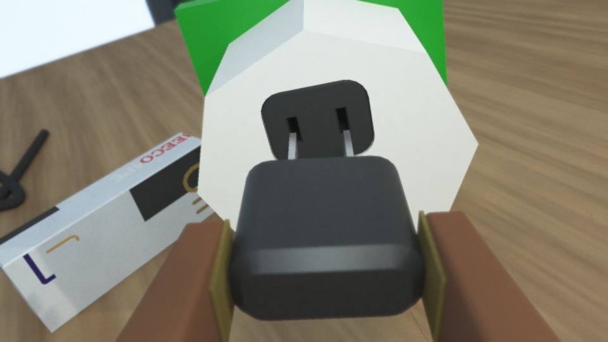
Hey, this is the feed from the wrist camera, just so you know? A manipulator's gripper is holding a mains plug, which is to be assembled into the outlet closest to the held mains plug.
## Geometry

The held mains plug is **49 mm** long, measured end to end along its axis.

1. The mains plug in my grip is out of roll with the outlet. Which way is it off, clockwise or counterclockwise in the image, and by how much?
Clockwise, by 9°.

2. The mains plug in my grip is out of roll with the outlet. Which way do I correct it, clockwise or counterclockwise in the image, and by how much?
Counterclockwise, by 9°.
